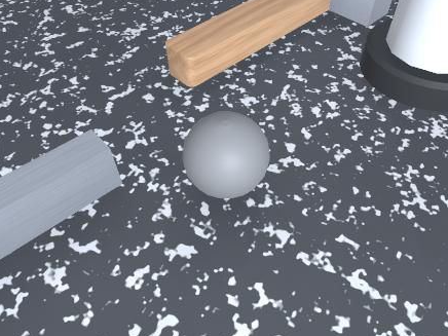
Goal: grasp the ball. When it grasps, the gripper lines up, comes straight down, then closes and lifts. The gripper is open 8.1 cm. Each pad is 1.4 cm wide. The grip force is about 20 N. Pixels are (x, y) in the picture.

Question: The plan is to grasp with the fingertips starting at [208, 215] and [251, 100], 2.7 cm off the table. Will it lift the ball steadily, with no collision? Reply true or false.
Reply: true
